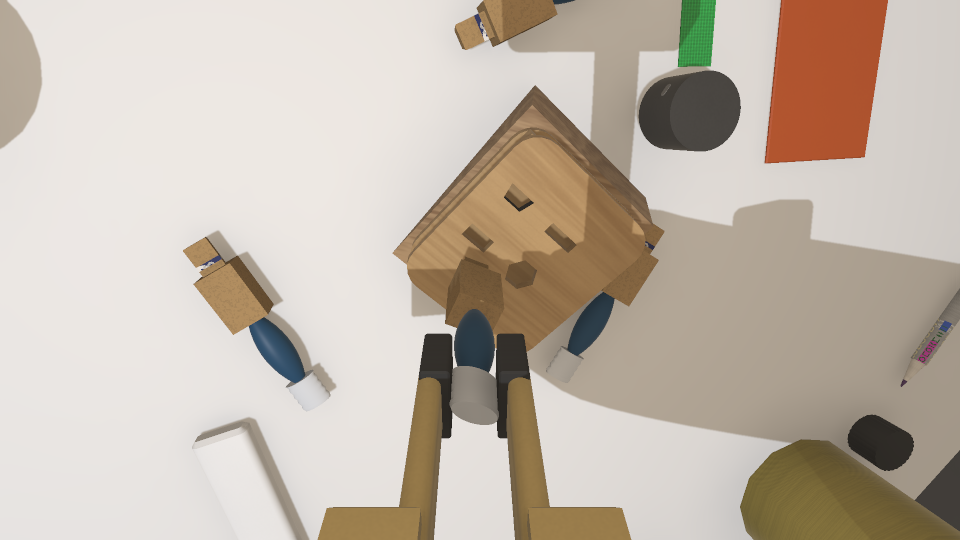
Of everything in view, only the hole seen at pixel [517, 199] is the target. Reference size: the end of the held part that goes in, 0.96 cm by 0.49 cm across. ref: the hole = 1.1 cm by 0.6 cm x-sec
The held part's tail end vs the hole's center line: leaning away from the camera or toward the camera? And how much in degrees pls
0.0°
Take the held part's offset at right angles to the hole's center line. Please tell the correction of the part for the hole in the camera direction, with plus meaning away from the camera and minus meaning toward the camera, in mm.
-24 mm
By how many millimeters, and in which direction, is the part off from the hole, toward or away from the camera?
24 mm away from the camera
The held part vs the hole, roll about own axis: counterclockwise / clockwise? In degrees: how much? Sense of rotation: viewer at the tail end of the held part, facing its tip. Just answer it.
Counterclockwise, 19.8°
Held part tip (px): [474, 265]
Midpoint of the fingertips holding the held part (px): [474, 365]
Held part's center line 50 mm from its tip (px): [474, 341]
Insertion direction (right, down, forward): [0.00, -0.45, 0.90]
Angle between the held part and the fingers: 0.1°
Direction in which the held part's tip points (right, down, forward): [0.00, -0.45, 0.90]
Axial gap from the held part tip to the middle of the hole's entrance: 2 mm
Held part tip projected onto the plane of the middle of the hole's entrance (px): [474, 263]
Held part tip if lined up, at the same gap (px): [517, 200]
